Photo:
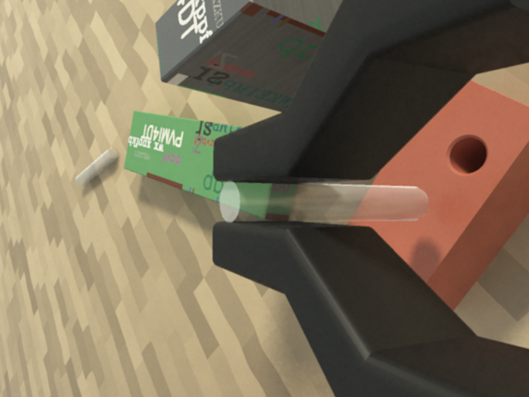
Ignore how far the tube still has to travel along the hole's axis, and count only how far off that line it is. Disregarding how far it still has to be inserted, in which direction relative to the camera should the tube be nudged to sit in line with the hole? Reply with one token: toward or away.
toward

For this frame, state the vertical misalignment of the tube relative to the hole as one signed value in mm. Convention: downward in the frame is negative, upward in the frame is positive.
-14 mm

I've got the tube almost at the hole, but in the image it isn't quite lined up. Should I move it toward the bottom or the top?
top

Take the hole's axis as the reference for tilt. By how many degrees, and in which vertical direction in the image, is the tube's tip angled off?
6° up

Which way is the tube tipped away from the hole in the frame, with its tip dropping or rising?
rising

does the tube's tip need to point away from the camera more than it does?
yes
